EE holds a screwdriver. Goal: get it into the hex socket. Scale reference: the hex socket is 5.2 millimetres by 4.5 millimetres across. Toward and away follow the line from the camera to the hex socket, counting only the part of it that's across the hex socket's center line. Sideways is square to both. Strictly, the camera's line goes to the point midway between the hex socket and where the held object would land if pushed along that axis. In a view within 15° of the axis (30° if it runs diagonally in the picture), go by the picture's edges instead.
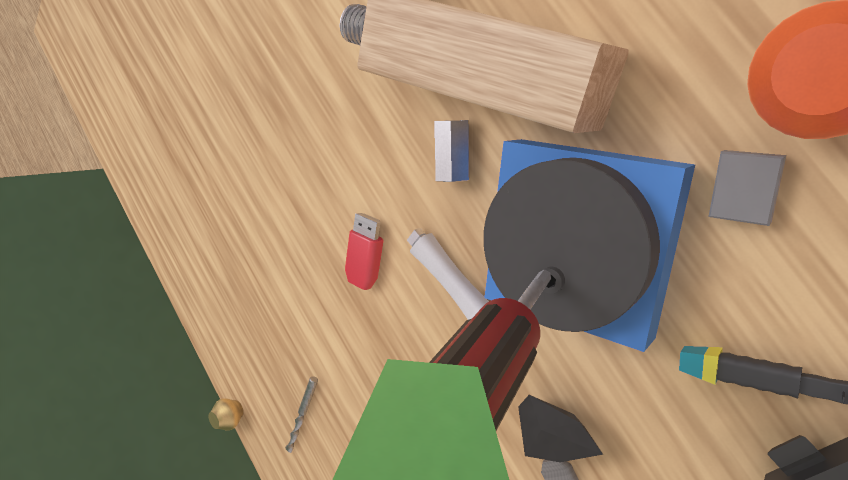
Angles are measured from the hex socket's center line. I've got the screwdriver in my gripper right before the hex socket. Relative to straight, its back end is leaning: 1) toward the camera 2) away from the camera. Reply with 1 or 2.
1

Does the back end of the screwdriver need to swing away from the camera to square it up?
Yes

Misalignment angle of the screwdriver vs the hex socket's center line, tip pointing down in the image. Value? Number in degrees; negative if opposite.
-10

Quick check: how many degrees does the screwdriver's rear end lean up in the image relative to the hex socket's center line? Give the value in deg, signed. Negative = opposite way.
-10

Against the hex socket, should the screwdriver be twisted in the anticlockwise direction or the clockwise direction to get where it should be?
clockwise

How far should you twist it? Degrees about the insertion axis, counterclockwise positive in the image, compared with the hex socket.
-11

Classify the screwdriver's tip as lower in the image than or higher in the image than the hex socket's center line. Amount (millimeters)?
Higher, 2.4 mm

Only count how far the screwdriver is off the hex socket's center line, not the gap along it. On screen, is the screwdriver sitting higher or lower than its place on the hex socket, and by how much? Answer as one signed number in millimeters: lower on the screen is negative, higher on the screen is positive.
+2.4 mm

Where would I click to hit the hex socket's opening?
[549, 281]

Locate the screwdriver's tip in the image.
[545, 275]

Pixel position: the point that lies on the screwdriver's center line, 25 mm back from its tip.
[526, 302]

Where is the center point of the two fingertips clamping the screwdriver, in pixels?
[427, 430]

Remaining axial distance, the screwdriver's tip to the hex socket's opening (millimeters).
0.6 mm

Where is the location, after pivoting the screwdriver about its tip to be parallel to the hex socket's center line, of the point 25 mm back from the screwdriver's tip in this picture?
[510, 294]

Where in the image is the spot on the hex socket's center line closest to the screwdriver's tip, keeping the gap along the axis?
[548, 281]

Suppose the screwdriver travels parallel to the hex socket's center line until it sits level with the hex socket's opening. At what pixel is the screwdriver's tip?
[545, 275]
